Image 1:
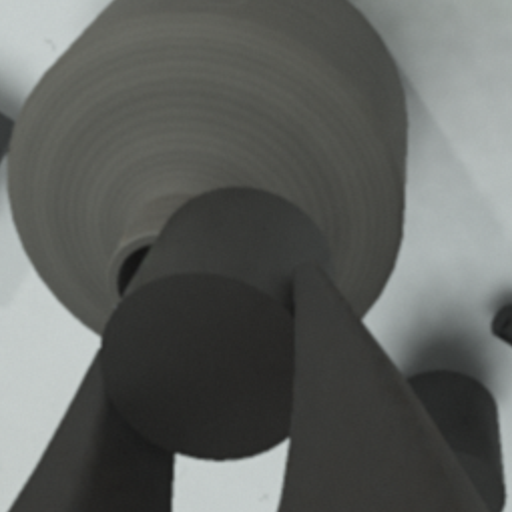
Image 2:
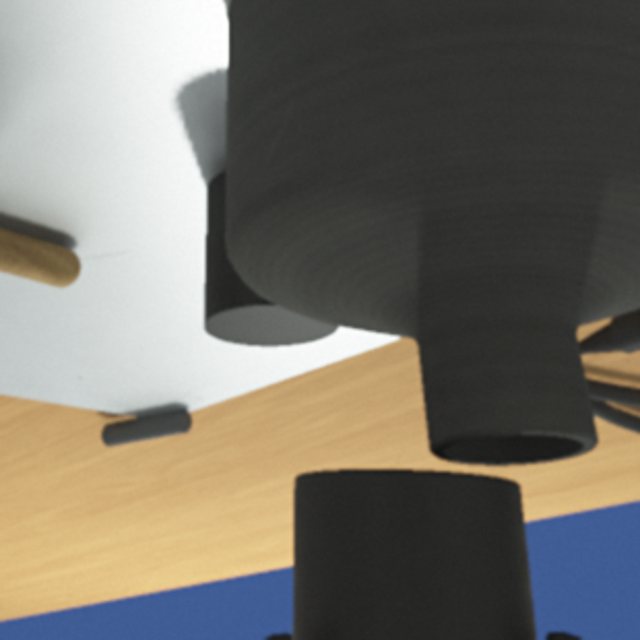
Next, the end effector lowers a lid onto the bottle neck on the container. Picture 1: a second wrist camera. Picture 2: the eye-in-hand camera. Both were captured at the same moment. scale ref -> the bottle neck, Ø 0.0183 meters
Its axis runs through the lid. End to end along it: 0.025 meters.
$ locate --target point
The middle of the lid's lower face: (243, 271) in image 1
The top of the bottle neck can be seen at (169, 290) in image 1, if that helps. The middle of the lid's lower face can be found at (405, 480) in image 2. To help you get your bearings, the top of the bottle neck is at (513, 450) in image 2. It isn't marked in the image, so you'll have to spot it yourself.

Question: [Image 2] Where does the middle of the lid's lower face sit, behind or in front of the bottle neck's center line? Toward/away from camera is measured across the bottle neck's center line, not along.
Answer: In front

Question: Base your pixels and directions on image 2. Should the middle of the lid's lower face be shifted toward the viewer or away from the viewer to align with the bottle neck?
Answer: Away

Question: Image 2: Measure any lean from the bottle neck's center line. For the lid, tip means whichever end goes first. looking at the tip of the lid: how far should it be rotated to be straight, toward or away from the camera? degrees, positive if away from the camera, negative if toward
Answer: +4°

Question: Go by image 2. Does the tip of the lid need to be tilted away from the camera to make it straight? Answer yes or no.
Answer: yes

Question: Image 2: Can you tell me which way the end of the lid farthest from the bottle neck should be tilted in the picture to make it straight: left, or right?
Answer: Right

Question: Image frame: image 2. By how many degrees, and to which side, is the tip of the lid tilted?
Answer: 3° to the right

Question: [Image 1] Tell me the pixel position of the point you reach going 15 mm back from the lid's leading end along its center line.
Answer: (223, 326)

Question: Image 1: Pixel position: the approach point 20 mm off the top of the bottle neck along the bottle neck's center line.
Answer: (134, 376)

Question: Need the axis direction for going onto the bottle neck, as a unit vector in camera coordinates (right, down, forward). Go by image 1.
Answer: [0.16, -0.55, 0.82]

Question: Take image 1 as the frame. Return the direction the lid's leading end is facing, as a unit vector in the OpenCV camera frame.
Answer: [0.17, -0.47, 0.87]

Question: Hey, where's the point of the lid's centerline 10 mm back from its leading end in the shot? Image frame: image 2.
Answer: (411, 594)

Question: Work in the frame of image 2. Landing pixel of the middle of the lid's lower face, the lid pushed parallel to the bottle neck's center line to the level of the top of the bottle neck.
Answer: (402, 449)

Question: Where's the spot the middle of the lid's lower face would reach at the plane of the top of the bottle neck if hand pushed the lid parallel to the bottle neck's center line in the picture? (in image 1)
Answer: (246, 260)

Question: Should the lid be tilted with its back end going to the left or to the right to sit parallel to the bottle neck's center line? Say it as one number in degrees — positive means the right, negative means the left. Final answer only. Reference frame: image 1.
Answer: 2

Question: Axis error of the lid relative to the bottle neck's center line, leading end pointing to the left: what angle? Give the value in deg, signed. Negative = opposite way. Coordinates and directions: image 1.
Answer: -2

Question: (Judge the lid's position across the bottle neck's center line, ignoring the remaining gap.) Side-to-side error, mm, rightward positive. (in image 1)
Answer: 8.5 mm

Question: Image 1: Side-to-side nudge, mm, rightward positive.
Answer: -8.5 mm
